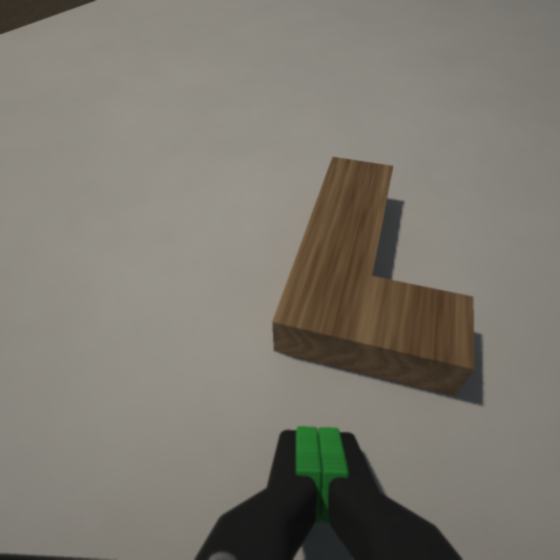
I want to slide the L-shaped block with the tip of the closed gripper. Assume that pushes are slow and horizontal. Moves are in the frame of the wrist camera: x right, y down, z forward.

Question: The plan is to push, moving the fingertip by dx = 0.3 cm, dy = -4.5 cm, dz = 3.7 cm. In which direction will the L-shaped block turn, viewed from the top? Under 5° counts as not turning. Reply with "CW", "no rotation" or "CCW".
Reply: CW

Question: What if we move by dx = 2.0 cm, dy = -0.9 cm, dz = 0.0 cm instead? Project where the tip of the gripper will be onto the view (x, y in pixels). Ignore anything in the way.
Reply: (382, 418)
